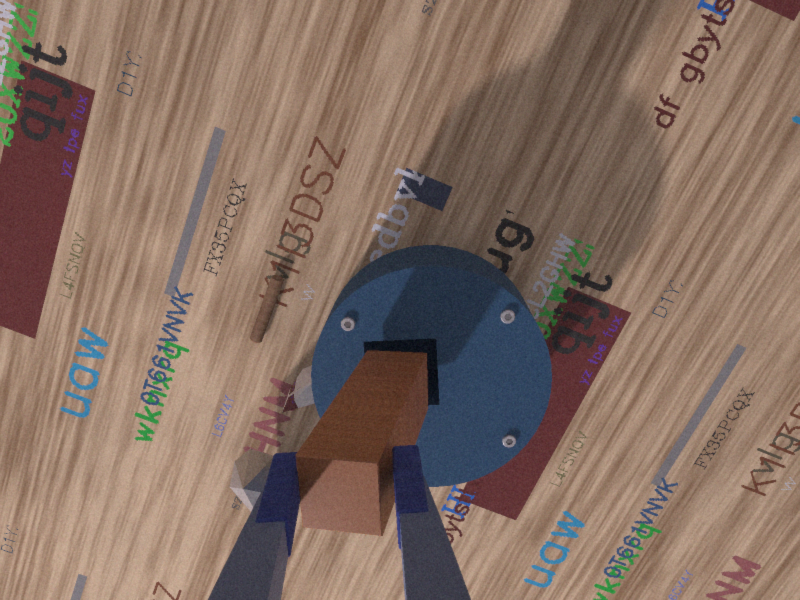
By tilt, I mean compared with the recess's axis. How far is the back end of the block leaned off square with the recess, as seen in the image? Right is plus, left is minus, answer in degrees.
-10°
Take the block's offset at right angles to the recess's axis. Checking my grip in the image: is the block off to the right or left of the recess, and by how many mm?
Left, 1.4 mm
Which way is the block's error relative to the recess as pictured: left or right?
Left
